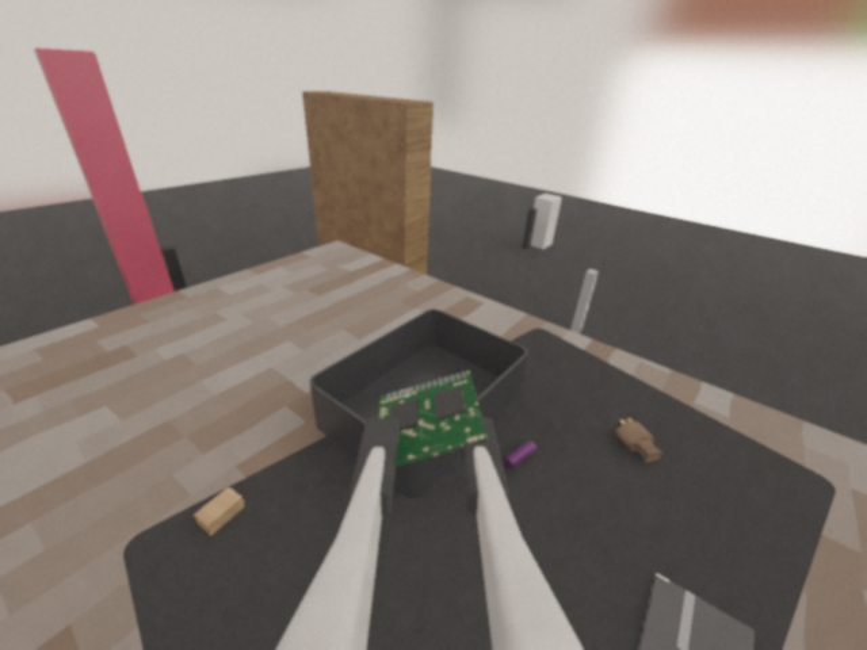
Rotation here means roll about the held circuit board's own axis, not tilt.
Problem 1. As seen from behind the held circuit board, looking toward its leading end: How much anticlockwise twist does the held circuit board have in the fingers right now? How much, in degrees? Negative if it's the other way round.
17.3
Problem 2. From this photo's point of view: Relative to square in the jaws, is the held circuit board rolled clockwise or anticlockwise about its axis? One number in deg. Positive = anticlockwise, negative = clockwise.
17.3
